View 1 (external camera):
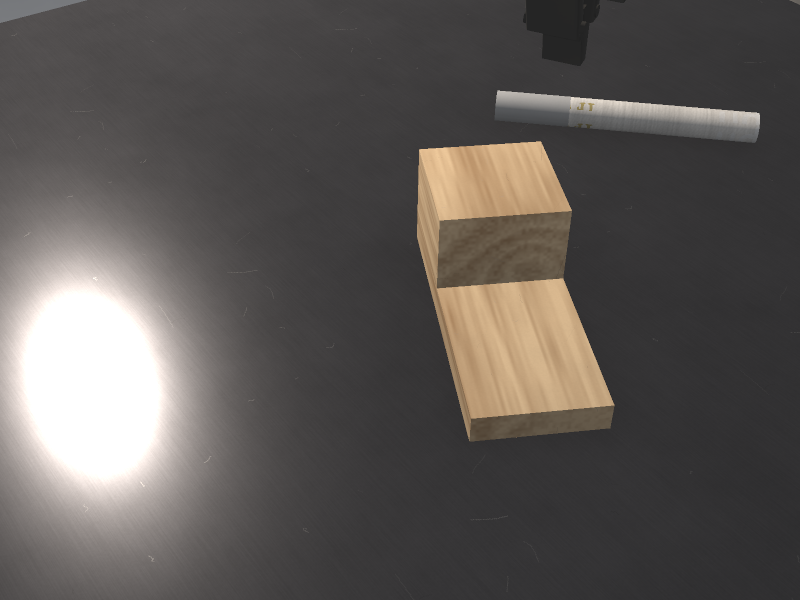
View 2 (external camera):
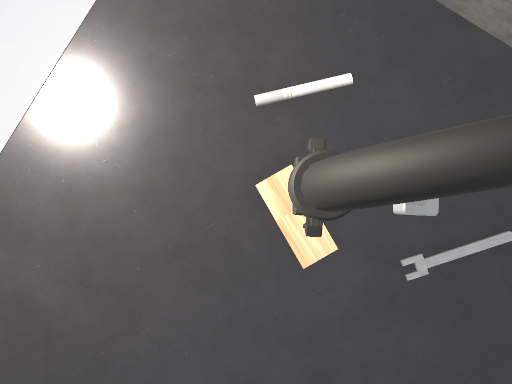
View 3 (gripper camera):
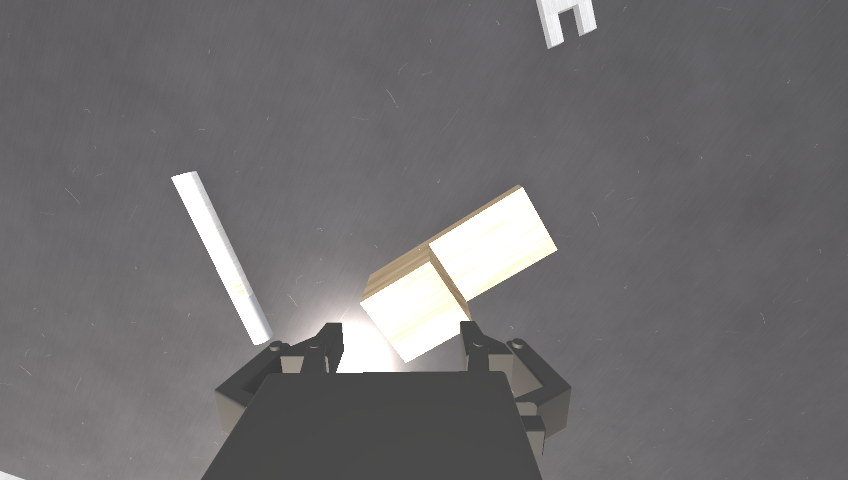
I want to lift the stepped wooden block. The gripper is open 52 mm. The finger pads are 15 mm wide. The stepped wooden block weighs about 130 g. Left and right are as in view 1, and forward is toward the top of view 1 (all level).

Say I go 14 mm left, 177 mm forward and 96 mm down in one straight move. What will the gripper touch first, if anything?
Nothing
